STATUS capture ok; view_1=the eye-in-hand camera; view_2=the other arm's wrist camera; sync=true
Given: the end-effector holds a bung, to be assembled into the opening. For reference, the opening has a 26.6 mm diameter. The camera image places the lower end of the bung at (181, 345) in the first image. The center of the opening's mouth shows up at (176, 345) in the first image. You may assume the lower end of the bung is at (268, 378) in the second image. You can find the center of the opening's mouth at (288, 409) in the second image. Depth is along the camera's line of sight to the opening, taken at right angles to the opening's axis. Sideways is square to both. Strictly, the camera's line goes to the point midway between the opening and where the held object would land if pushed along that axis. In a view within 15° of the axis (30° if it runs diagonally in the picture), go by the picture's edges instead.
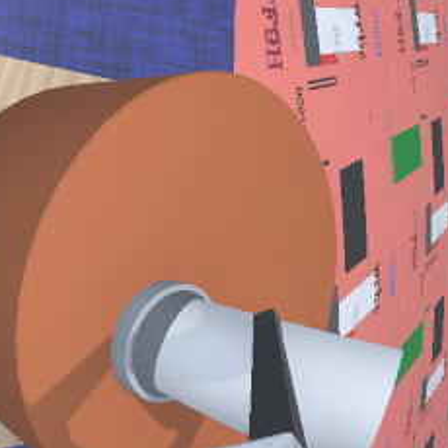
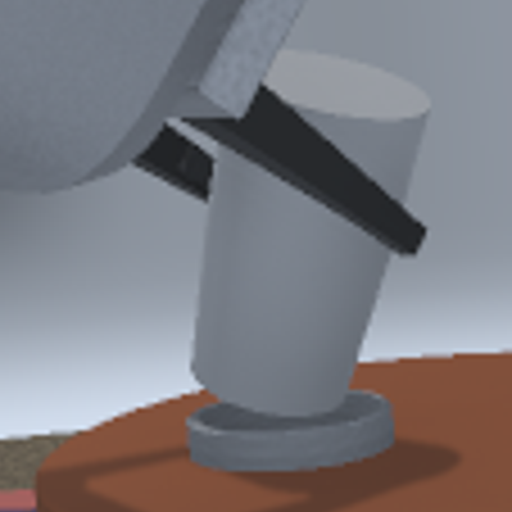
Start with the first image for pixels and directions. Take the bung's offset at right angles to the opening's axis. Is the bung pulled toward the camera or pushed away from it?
pulled
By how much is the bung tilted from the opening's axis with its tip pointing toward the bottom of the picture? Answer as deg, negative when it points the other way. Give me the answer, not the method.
-2.1
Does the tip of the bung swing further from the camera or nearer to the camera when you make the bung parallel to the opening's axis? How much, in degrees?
21.2° further
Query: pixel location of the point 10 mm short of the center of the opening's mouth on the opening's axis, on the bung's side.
(209, 356)
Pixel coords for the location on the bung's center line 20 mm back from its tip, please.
(266, 378)
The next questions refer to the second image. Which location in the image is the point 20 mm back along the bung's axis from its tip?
(295, 251)
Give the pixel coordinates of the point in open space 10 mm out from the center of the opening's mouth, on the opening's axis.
(282, 340)
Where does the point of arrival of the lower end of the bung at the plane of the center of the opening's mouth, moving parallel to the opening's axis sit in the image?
(271, 407)
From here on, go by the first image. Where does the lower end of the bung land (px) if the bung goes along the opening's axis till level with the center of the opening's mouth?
(167, 340)
